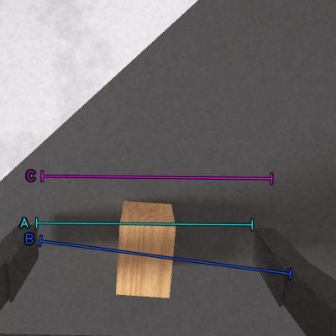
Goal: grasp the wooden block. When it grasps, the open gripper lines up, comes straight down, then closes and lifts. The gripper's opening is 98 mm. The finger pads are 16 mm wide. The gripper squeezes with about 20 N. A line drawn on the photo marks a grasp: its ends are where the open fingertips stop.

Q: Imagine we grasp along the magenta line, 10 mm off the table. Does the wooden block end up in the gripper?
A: No.
